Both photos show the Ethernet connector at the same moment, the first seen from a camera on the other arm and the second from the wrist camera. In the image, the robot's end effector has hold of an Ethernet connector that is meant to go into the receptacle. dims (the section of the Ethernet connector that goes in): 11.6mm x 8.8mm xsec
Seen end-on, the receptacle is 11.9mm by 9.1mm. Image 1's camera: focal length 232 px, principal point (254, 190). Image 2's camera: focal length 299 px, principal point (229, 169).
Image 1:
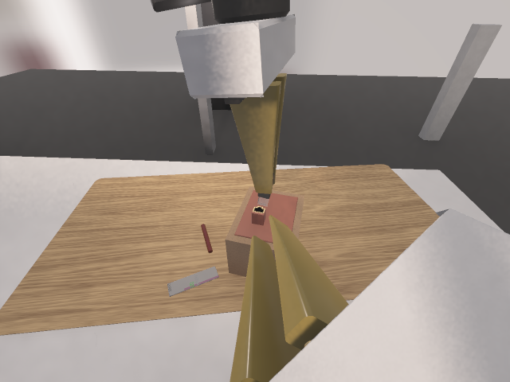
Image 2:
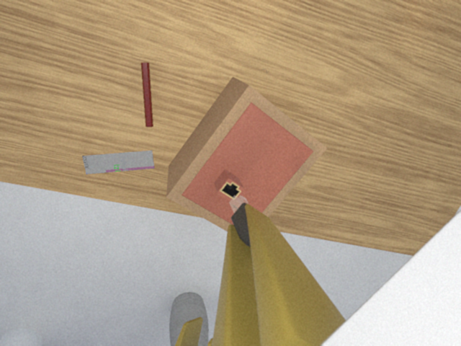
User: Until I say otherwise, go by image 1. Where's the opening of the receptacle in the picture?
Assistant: (258, 210)
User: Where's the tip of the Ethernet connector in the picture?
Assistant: (262, 203)
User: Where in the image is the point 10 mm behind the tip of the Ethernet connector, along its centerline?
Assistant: (264, 197)
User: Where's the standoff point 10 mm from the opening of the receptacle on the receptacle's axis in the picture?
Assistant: (259, 203)
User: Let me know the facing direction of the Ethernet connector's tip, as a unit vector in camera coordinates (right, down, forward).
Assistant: [-0.11, 0.76, 0.64]
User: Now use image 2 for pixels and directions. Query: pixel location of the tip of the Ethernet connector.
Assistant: (238, 202)
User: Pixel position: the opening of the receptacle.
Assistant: (230, 191)
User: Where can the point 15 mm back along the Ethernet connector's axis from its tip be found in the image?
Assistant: (244, 214)
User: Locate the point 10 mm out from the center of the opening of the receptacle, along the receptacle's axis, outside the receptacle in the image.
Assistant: (232, 197)
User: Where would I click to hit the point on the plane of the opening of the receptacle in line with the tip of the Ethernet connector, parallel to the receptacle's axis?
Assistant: (235, 194)
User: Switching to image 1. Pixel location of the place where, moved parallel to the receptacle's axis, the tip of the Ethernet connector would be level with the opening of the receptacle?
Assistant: (262, 211)
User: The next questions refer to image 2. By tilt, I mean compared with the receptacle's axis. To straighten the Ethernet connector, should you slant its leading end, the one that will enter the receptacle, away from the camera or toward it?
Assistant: away
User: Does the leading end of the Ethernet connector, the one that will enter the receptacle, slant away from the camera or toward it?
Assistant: toward
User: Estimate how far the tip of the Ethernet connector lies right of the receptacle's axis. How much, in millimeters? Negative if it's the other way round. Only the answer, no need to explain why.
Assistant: 2.1
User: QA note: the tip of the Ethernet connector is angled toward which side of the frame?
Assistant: Left
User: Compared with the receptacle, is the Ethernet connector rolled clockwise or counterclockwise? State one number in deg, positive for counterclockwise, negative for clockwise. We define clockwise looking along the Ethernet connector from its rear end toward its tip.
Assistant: 0
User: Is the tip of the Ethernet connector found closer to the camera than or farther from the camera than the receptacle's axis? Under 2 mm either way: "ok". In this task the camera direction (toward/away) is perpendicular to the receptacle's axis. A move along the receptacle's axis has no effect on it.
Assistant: farther
